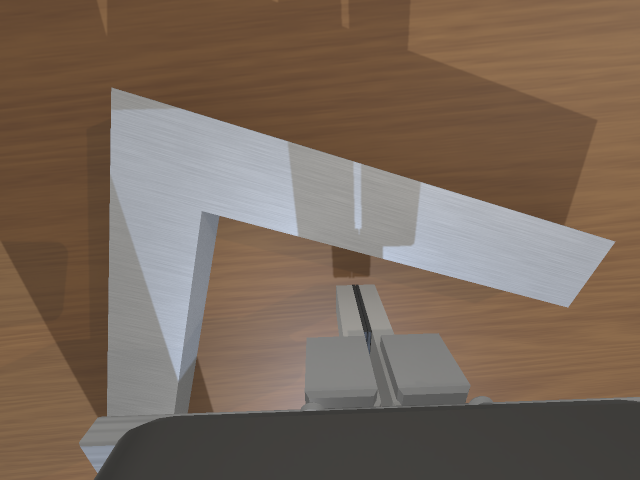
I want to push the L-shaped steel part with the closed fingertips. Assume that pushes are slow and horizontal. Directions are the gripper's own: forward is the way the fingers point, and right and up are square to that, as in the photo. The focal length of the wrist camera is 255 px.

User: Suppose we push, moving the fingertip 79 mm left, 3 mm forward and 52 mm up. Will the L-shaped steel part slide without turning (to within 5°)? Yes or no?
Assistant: No

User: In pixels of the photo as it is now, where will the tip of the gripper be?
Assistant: (129, 172)

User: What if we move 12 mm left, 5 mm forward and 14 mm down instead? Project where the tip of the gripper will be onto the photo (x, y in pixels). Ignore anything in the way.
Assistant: (326, 316)

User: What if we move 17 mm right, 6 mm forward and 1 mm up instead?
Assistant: (391, 285)
